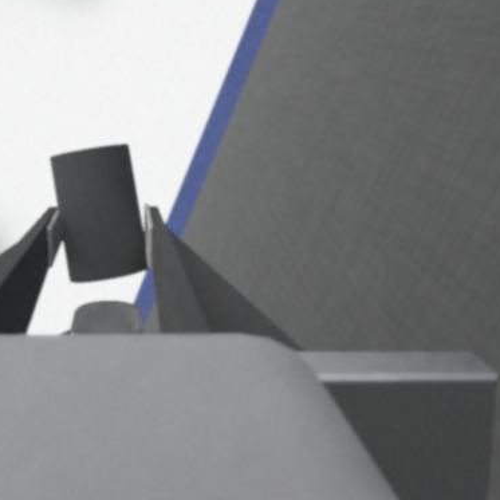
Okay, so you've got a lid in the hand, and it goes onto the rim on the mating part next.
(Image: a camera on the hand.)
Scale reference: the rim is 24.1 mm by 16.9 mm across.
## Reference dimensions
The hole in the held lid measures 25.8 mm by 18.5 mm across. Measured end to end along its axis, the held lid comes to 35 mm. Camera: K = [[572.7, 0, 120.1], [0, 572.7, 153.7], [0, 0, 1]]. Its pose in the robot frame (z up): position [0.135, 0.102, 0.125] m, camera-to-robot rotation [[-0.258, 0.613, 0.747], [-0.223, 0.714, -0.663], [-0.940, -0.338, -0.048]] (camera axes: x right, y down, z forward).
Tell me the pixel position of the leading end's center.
[110, 271]
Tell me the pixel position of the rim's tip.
[107, 319]
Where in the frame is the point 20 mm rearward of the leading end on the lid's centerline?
[98, 202]
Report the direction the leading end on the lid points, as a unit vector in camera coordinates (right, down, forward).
[0.17, 0.98, -0.06]
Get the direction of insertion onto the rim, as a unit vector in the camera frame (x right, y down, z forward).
[0.01, 0.99, 0.13]
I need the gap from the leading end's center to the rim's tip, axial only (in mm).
3.6
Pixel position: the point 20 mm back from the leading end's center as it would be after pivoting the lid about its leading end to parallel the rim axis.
[109, 202]
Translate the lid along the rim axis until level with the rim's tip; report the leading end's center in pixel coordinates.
[110, 284]
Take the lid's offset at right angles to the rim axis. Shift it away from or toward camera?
Toward
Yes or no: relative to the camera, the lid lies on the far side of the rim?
Yes
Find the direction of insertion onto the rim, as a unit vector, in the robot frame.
[0.70, 0.62, -0.35]
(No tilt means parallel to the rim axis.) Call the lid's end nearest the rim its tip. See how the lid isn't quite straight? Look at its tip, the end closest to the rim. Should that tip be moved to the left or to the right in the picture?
Left
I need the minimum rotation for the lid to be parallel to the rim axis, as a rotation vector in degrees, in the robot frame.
[3, -9, -10]
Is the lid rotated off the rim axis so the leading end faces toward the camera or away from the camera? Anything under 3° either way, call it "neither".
toward
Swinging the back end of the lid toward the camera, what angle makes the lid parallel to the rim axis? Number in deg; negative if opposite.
11
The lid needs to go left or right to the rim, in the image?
Left
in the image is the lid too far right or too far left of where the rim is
too far right
